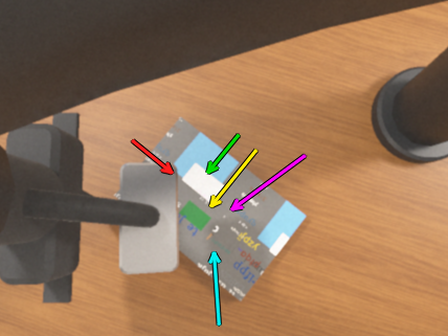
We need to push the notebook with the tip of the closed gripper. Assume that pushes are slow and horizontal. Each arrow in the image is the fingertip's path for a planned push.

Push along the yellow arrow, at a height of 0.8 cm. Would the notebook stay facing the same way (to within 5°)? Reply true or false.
true

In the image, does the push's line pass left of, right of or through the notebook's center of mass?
Through it

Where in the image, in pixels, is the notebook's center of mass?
[210, 205]

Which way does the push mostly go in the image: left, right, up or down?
down

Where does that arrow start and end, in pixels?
From [255, 150] to [211, 205]
